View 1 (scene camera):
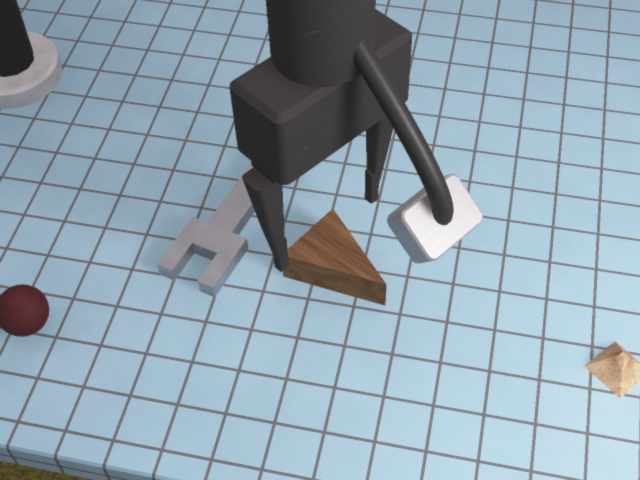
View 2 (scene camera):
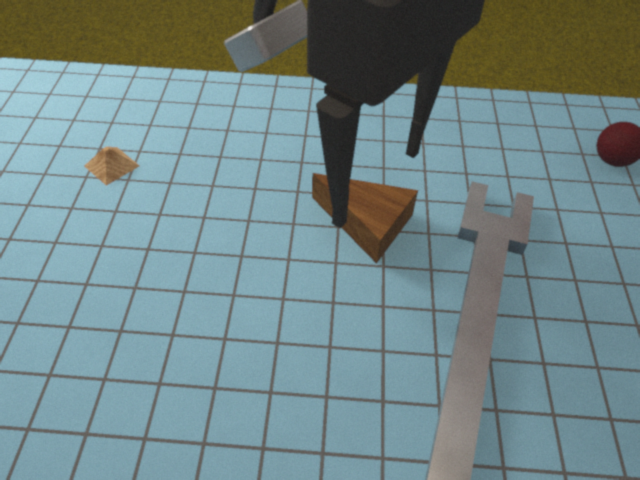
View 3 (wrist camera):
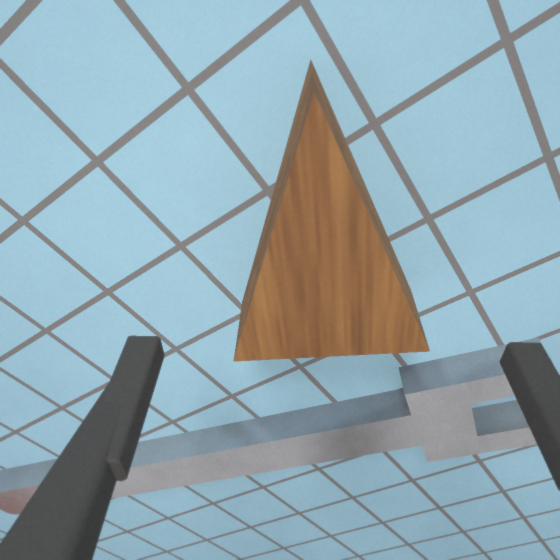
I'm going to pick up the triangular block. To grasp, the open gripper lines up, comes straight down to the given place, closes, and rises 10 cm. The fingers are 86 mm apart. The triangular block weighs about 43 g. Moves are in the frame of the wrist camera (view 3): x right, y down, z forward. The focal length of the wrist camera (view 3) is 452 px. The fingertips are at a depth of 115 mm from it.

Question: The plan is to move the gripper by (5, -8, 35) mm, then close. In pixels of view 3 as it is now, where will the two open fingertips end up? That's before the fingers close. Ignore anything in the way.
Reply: (204, 306) and (464, 310)

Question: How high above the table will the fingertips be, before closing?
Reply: 14 mm

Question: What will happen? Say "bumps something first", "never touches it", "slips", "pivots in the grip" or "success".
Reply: success

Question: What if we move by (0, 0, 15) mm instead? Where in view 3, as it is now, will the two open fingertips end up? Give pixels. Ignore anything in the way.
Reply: (176, 338) and (476, 343)
